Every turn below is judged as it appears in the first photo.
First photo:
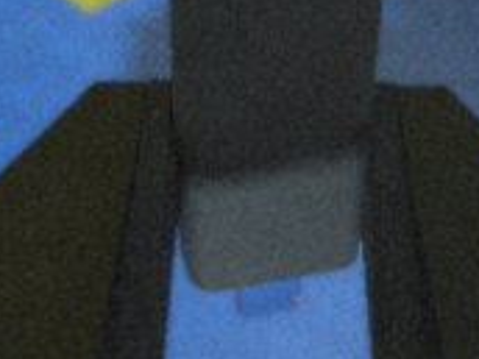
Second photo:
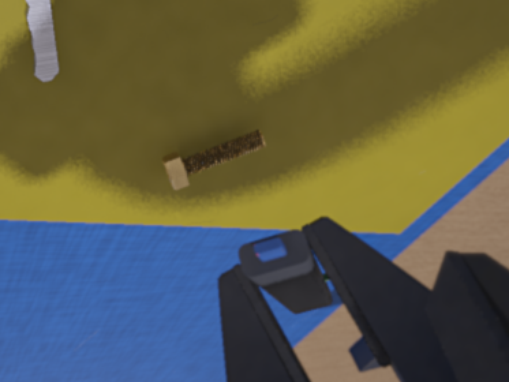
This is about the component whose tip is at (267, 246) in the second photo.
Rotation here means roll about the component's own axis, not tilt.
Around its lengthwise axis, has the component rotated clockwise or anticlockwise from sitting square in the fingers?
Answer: Anticlockwise
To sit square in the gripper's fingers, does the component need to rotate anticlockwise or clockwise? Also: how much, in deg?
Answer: Clockwise, 14°
